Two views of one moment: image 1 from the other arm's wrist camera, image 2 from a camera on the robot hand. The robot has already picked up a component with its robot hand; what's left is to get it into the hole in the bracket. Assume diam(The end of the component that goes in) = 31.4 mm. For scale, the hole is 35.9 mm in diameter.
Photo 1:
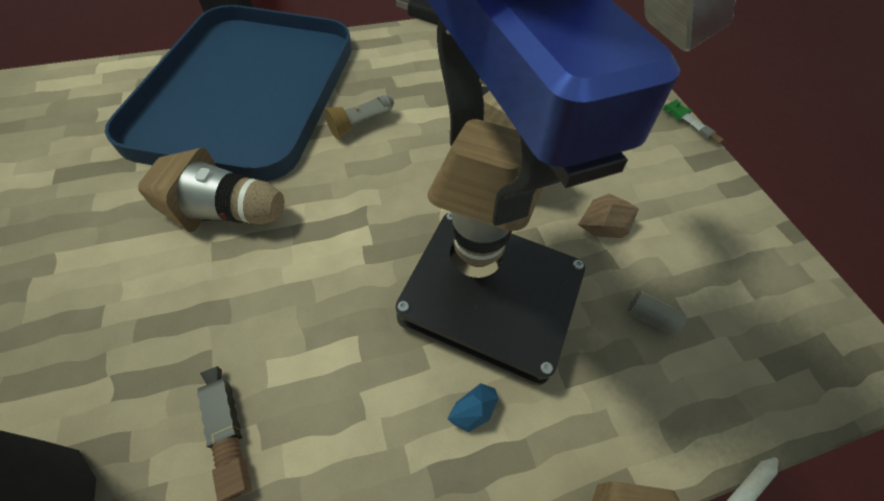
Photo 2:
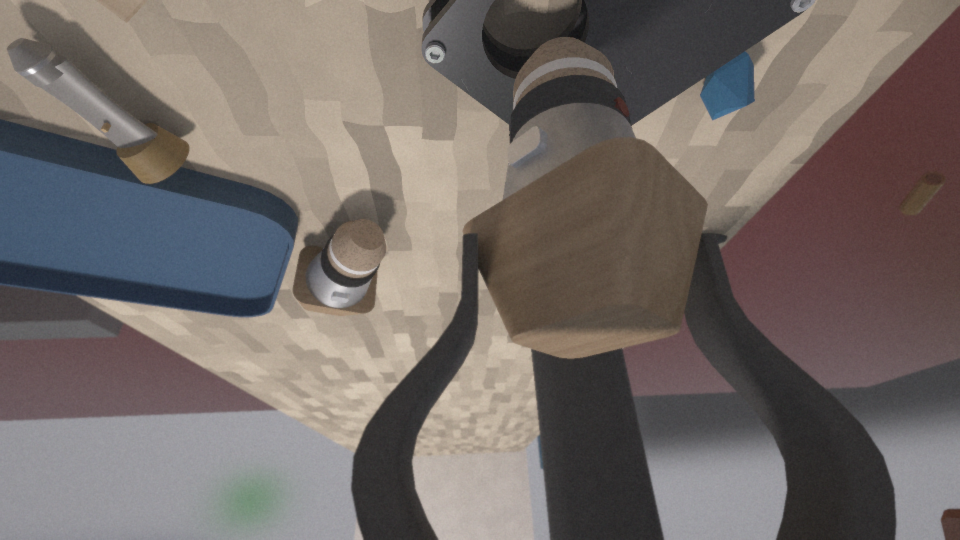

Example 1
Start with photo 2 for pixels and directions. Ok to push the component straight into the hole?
Not yet. Tilt the component's tail end 3° right, pivoting on its tip. Shift the component 5.9 mm left and 5.1 mm closer to the camera. Then guide it straight in.
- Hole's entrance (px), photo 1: [476, 254]
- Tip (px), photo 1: [478, 253]
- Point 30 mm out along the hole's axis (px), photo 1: [481, 228]
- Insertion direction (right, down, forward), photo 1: [-0.05, 0.53, 0.84]
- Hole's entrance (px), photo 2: [535, 34]
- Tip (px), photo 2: [560, 66]
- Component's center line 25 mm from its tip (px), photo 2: [566, 121]
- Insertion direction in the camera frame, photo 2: [-0.05, -0.87, 0.49]
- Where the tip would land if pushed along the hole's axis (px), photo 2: [554, 42]
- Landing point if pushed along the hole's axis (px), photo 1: [475, 264]
